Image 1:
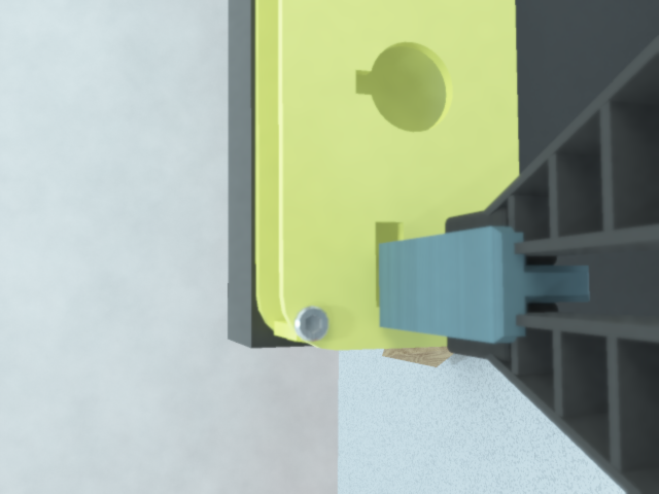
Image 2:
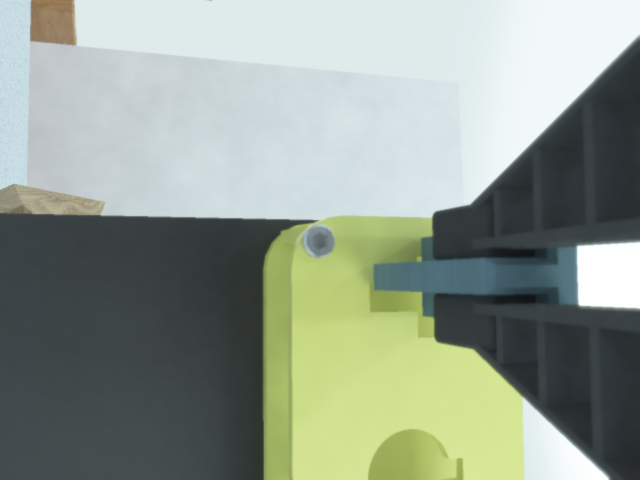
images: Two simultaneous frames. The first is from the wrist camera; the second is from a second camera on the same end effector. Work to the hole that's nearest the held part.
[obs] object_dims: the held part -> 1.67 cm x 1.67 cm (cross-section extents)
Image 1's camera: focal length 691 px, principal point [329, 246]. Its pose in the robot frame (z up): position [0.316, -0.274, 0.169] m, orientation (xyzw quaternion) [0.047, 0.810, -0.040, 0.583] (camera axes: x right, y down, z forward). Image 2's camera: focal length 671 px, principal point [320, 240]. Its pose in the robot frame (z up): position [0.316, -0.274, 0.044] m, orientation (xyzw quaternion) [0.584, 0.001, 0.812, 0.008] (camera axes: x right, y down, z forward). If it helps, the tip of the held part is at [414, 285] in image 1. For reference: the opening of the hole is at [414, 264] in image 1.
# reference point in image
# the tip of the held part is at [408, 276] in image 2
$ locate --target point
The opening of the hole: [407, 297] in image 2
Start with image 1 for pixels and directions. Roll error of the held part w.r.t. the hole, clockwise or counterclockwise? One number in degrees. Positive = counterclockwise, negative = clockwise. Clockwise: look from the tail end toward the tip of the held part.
0

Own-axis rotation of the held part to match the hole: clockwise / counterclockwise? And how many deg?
0°

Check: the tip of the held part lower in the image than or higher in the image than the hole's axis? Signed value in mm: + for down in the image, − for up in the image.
4.3

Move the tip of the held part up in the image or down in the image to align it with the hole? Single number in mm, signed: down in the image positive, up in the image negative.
-4.3
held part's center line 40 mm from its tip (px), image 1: [529, 284]
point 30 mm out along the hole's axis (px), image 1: [493, 258]
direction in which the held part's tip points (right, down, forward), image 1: [-0.32, 0.06, 0.95]
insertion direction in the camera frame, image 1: [-0.32, 0.06, 0.95]
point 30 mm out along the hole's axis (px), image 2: [485, 301]
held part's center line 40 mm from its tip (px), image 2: [520, 276]
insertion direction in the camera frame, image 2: [-0.32, 0.06, 0.95]
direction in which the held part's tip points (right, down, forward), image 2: [-0.32, 0.06, 0.95]
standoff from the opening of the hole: 0.2 mm
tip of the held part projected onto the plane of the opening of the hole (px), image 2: [407, 276]
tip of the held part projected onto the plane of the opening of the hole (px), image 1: [414, 285]
